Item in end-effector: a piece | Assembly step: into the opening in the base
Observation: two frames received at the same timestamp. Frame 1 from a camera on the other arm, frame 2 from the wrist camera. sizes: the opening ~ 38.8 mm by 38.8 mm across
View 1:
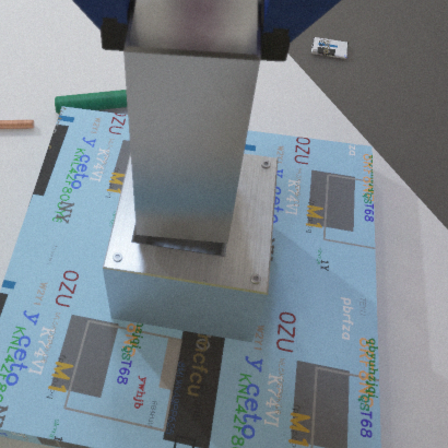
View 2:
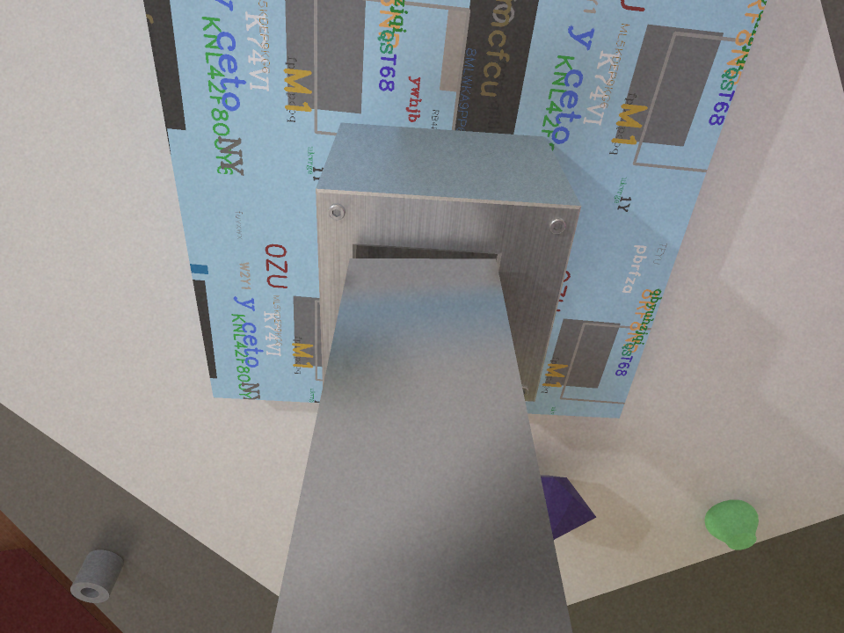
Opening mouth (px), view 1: (184, 209)
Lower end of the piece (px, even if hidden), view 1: (185, 201)
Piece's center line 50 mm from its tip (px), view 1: (189, 131)
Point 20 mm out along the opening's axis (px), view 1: (185, 184)
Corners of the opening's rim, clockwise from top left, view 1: (149, 167), (232, 179), (223, 254), (133, 241)
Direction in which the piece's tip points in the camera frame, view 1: [0.03, 0.58, 0.81]
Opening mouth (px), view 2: (422, 310)
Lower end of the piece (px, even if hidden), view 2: (422, 316)
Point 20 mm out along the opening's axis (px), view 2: (422, 352)
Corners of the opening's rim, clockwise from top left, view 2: (355, 246), (498, 255), (480, 365), (355, 358)
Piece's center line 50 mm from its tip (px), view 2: (422, 449)
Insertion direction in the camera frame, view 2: [0.00, -0.57, 0.82]
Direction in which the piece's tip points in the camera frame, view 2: [0.00, -0.57, 0.82]
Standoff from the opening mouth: 5 mm
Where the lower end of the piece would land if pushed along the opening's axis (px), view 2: (422, 306)
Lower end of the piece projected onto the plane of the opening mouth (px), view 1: (184, 206)

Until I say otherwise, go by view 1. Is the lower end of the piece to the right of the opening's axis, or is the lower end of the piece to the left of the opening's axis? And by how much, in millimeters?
0 mm

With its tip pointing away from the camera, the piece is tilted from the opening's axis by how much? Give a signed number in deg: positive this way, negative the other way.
0

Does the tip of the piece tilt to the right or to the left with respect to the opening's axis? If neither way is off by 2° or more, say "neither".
neither

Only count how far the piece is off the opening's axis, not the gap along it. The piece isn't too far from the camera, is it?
Yes, it is.

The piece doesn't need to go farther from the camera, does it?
No, it doesn't.

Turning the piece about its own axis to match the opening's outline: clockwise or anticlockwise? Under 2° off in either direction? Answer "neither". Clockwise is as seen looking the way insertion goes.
Clockwise

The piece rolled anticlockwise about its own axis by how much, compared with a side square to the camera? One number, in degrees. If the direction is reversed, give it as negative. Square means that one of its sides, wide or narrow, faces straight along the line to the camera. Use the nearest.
-2
